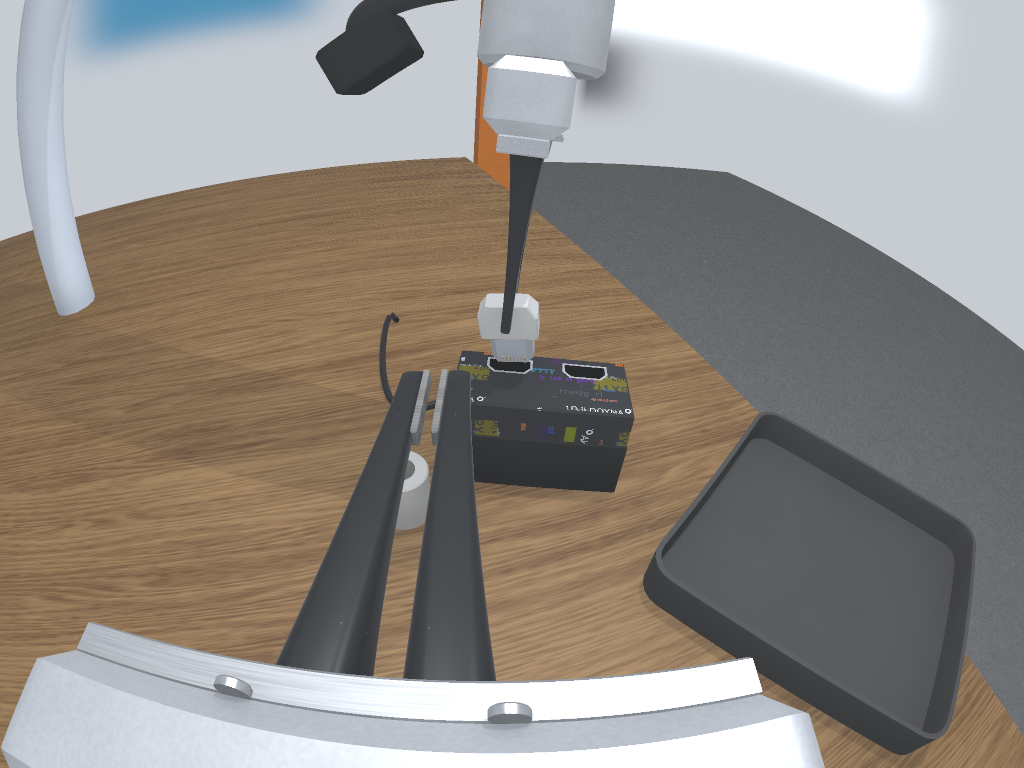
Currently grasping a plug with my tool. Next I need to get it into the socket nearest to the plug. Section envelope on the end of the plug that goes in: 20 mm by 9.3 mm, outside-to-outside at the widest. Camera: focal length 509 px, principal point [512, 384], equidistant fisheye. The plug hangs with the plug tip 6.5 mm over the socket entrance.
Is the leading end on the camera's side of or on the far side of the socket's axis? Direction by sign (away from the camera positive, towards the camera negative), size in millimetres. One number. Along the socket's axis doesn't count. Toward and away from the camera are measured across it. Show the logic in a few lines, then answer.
Leading end at [513, 354], socket at [509, 365]
Gap along the axis ≈ 6.5 mm
Pushed straight in, it lands at [512, 365]
Its miss has a component of 0.1 px towards the camera
Scale that way ≈ 1.16 px/mm
Offset = 0.1 / 1.16 = 0.1 mm
Final answer: -0.1
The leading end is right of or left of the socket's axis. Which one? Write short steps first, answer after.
Leading end at [513, 354], socket at [509, 365]
Gap along the axis ≈ 6.5 mm
Pushed straight in, it lands at [512, 365]
Its miss has a component of 2.9 px right
Scale that way ≈ 2.03 px/mm
Offset = 2.9 / 2.03 = 1.4 mm
Final answer: Right
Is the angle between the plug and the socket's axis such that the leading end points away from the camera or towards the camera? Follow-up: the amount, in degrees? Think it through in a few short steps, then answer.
If it were straight, the plug would be seen about 56° from end-on
It's seen about 41° from end-on
Its top leans 56 - 41 = 15° towards the camera, so its leading end points away from the camera
Final answer: Away, 15 degrees
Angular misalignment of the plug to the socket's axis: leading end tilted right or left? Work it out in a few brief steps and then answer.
Leading end at [513, 354]
10 mm back along its center line: [511, 341]
If it were straight, that would be at [514, 337]
The difference has a component of 2.7 px left
At about 2.11 px/mm, that's 2.7 / 2.11 = 1.3 mm
Its top leans asin(1.3 / 10) = 7° that way, so its leading end points right
Final answer: Right
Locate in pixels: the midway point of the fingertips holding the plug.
[507, 321]
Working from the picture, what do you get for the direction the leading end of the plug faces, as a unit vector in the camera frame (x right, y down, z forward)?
[0.08, 0.61, 0.79]
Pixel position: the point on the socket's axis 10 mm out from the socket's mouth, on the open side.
[511, 348]
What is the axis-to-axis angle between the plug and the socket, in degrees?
18 degrees
